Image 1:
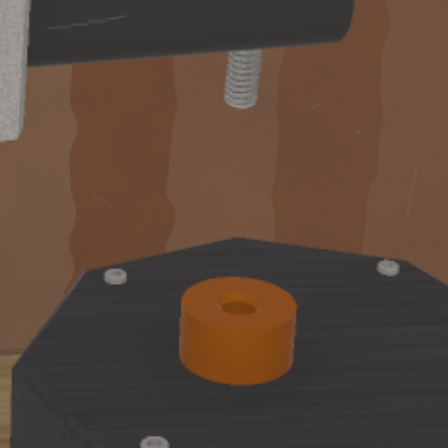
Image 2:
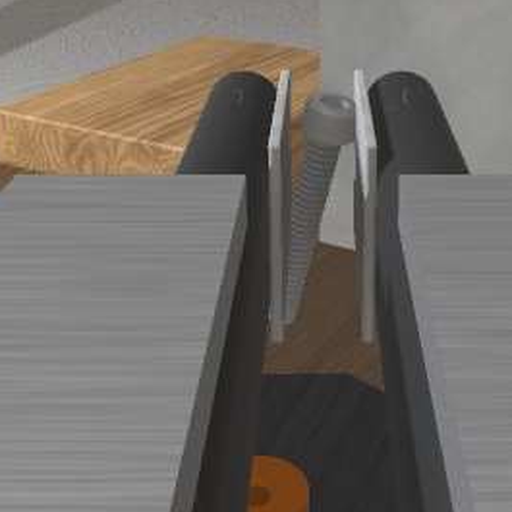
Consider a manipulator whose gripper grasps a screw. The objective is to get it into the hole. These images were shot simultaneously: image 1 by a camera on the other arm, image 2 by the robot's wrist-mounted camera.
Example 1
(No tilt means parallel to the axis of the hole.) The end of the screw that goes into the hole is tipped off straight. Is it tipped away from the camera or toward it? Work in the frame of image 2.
away
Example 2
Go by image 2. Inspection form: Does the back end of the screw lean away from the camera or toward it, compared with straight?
The back end leans 7° toward the camera.
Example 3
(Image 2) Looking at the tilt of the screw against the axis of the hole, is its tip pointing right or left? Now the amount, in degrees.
left, 13 degrees
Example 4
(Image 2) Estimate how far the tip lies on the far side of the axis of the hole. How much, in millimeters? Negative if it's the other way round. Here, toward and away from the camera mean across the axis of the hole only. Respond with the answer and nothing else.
-6
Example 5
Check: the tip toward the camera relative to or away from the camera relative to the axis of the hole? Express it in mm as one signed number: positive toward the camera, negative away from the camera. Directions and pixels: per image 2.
6
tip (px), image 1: [240, 99]
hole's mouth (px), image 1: [239, 303]
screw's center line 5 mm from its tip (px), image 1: [243, 71]
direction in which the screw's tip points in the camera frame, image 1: [-0.09, 0.89, 0.45]
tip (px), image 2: [279, 314]
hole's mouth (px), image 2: [254, 491]
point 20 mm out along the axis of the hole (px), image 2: [251, 387]
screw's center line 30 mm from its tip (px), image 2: [325, 138]
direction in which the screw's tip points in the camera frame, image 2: [-0.23, 0.89, 0.39]
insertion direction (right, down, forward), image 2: [0.00, 0.95, 0.31]
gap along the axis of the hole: 36 mm
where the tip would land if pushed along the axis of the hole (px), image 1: [226, 323]
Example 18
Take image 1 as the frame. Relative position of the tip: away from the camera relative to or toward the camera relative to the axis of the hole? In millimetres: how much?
toward, 7 mm
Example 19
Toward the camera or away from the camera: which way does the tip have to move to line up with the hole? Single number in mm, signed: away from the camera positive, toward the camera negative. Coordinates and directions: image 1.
7
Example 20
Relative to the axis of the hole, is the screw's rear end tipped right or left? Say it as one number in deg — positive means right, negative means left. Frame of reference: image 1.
2
